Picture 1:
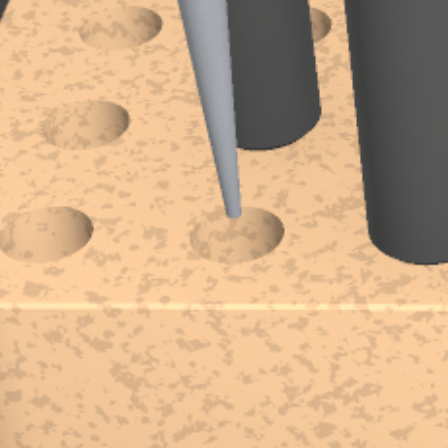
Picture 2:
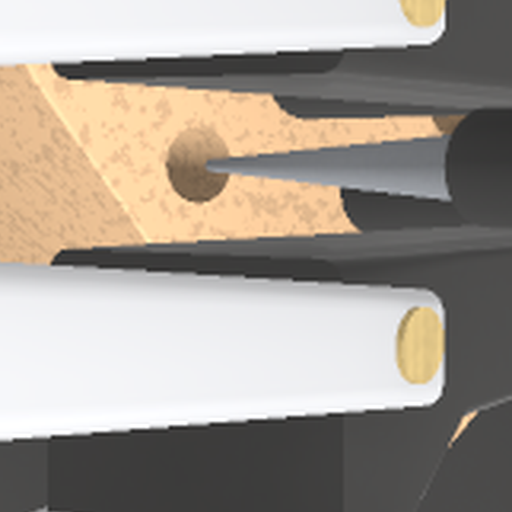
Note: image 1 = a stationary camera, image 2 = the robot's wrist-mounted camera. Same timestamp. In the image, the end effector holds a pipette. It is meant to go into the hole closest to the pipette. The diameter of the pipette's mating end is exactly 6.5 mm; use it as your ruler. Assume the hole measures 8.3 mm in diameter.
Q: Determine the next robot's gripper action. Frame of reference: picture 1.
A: It's lined up and straight, so slide it straight in.
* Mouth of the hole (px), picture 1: [237, 234]
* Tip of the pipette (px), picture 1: [234, 214]
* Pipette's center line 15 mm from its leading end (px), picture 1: [212, 69]
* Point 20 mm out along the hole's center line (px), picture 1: [208, 41]
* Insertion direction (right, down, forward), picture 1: [0.04, 0.78, 0.63]
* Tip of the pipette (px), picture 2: [210, 165]
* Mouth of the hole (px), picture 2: [199, 164]
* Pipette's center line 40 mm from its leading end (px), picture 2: [459, 167]
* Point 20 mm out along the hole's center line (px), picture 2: [310, 165]
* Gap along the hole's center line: 2 mm
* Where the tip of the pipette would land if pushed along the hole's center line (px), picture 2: [198, 165]
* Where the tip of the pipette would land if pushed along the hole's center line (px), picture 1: [237, 235]
